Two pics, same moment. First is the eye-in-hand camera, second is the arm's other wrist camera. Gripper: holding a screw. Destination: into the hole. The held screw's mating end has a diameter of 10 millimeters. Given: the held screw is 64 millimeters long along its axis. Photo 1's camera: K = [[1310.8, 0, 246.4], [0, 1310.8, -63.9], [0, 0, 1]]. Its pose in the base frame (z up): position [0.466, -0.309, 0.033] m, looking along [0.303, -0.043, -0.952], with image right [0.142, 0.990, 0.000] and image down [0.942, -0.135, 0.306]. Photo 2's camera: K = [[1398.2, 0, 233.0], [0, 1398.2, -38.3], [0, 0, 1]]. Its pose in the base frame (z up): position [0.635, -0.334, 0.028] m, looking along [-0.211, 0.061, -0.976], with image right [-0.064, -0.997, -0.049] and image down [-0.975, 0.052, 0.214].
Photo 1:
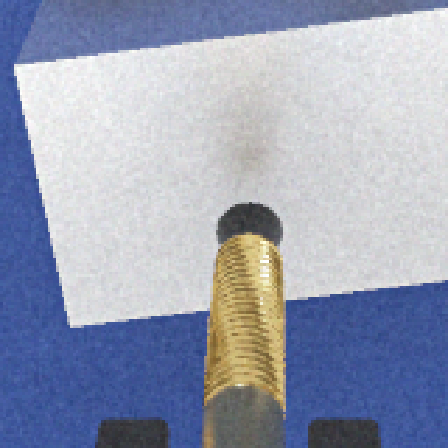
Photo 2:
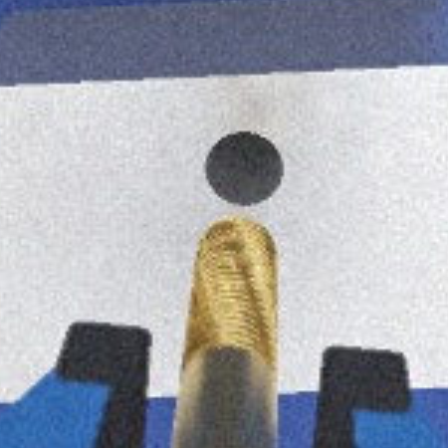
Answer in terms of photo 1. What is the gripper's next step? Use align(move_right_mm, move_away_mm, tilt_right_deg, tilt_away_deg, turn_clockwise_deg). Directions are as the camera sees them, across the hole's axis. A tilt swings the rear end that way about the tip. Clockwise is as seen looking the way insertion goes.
align(0.1, 4.5, 1, -1, 0)
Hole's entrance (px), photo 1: x=249, y=232
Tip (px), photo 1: x=248, y=263
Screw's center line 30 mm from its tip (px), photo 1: x=244, y=401
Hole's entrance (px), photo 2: x=244, y=168
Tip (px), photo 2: x=237, y=252
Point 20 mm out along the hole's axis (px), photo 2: x=237, y=230
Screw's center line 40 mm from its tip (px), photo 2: x=225, y=428
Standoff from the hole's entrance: 16.1 mm
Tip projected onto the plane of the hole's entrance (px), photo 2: x=242, y=201
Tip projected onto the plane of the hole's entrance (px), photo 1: x=248, y=205
